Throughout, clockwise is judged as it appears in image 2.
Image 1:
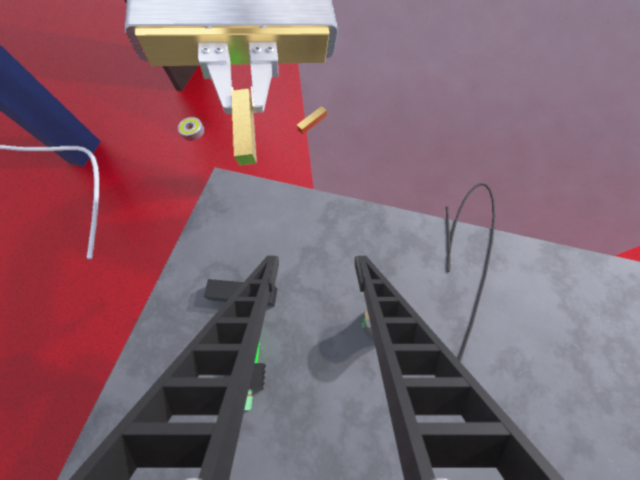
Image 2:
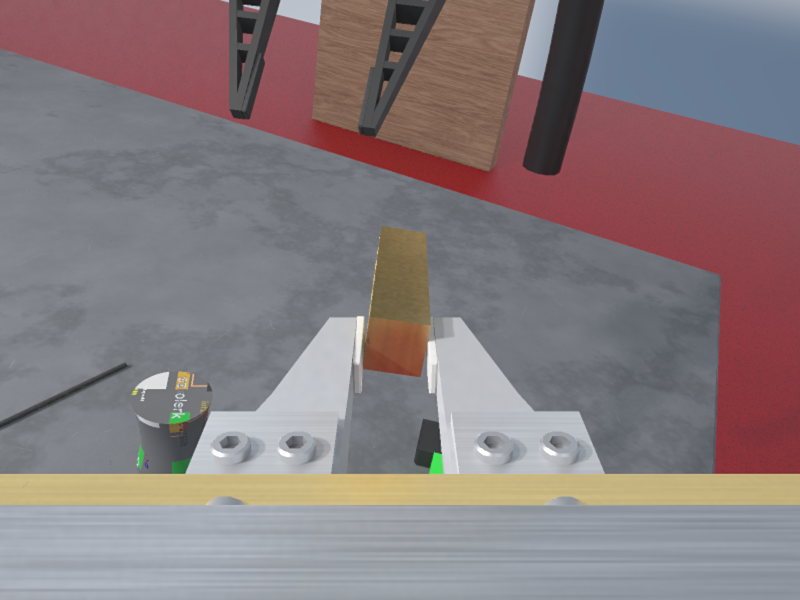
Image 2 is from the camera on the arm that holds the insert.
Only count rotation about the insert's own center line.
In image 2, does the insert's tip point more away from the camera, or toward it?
away

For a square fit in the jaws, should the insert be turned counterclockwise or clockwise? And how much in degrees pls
9° counterclockwise

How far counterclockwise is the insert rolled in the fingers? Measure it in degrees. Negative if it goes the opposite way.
-9
